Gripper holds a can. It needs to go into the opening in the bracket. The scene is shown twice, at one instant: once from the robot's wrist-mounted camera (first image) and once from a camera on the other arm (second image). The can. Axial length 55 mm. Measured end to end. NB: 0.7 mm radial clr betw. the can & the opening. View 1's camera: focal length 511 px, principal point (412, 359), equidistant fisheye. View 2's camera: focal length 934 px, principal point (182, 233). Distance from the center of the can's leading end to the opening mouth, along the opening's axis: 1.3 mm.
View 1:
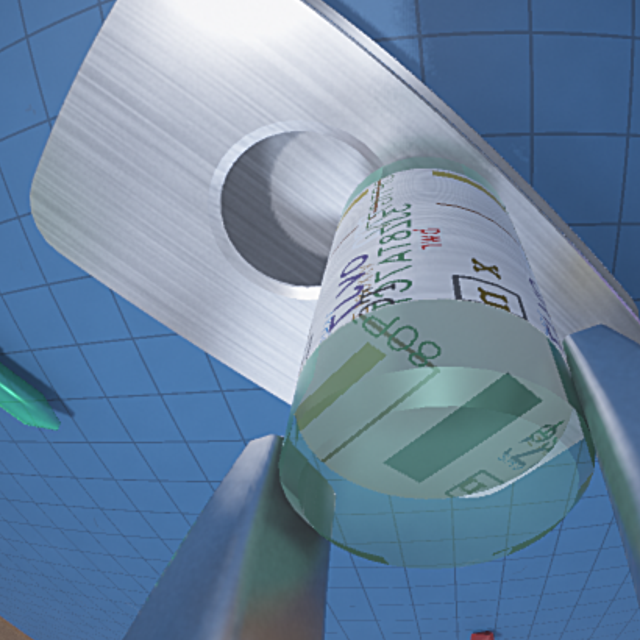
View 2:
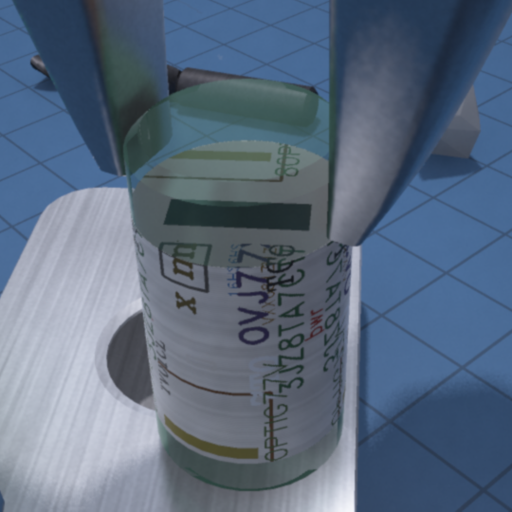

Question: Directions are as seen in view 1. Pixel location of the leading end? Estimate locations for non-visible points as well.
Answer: (424, 233)
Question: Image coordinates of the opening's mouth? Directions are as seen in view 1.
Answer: (300, 216)
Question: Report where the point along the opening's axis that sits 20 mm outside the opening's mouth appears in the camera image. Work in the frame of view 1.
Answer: (275, 272)
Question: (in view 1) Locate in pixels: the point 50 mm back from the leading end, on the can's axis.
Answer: (437, 466)
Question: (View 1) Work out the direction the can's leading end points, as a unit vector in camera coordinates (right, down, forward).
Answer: [-0.01, -0.64, 0.77]
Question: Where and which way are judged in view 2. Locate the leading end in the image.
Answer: (249, 424)
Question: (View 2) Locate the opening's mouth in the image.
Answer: (191, 347)
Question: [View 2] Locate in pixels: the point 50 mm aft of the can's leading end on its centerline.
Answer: (239, 157)
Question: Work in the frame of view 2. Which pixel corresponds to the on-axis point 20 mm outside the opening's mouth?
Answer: (184, 258)
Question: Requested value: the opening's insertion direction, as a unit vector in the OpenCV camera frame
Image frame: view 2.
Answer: [0.07, 0.80, 0.59]
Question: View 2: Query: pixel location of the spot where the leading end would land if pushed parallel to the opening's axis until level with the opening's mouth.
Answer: (249, 429)
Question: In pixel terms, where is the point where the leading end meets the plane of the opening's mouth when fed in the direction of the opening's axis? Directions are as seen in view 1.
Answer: (424, 230)
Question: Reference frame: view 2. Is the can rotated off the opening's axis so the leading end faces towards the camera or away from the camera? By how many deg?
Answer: away, 0.2 degrees
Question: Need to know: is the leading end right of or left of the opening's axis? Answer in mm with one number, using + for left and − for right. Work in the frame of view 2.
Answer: -8.9
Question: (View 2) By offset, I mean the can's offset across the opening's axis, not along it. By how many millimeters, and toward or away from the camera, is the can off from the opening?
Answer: 19.8 mm toward the camera.
